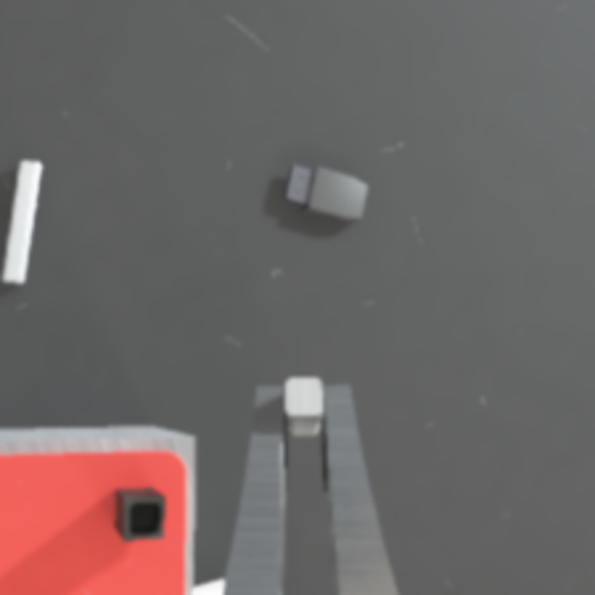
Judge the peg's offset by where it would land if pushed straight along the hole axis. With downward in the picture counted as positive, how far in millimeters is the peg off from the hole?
-22.2 mm
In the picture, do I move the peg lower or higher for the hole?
Move it lower in the picture.
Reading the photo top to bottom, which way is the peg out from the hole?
Toward the top
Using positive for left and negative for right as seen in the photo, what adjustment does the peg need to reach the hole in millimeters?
+37.3 mm
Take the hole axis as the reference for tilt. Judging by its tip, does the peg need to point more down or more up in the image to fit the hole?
up
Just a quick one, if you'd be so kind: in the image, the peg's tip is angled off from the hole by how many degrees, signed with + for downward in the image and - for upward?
+8°
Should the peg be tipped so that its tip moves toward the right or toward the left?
Its tip should move toward the left.
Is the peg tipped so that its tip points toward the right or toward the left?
Its tip points toward the right.
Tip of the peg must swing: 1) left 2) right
1
